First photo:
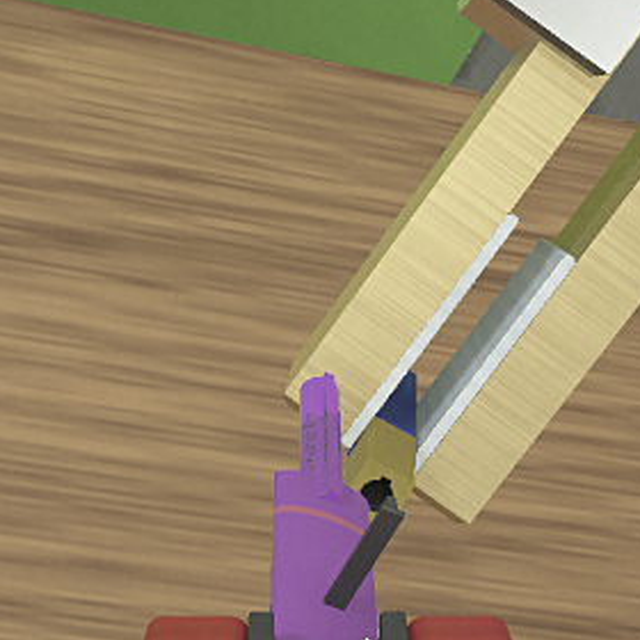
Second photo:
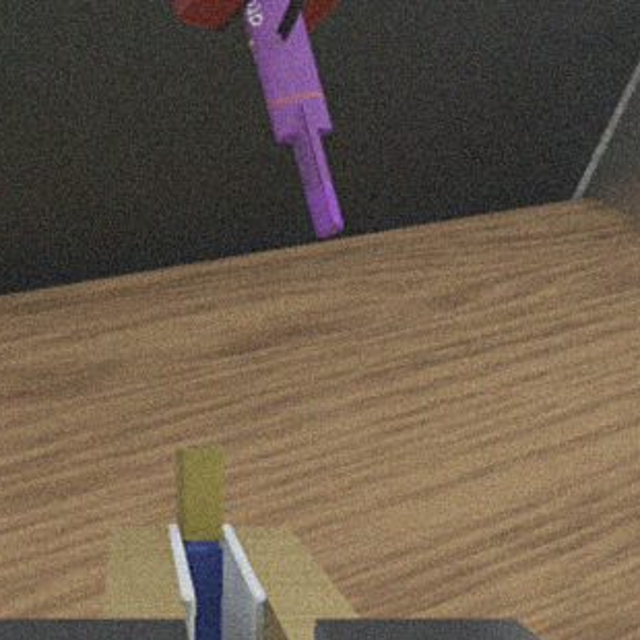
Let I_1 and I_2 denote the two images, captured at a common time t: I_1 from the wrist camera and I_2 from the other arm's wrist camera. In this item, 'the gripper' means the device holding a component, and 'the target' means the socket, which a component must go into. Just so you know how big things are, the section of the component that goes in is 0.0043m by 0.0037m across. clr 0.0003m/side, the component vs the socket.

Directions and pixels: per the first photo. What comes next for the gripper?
Tilt the component's tail end 7.8 deg left and 15.2 deg toward the camera, pivoting on its leading end. Roll it 3.0 deg clockwise, as seen from its tail end. Shift the component 7.7 mm right and 22.5 mm away from the camera. Then push it straight in.
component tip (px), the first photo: [319, 392]
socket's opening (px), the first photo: [376, 496]
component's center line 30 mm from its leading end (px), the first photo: [325, 630]
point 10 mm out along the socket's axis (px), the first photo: [373, 530]
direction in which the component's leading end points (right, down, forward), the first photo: [0.00, -0.50, 0.87]
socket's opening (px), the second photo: [199, 447]
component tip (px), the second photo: [330, 231]
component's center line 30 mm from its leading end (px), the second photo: [276, 30]
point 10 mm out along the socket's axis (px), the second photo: [199, 387]
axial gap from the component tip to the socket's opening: 31.1 mm
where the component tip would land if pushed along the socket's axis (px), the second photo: [324, 451]
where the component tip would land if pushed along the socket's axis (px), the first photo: [341, 309]
